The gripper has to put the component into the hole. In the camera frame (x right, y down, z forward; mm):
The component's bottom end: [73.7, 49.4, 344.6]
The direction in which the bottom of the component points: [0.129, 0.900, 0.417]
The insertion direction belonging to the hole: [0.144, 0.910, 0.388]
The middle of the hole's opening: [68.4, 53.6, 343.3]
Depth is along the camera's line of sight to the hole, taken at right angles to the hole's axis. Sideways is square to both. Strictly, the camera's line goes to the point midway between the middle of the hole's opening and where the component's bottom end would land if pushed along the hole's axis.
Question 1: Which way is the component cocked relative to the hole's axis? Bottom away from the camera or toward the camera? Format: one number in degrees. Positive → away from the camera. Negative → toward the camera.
2
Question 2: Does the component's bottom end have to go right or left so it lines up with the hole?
left
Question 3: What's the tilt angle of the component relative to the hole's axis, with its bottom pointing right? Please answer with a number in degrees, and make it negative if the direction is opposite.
-1
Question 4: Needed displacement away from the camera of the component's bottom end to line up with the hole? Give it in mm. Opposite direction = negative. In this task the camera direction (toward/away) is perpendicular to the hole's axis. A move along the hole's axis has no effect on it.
-4
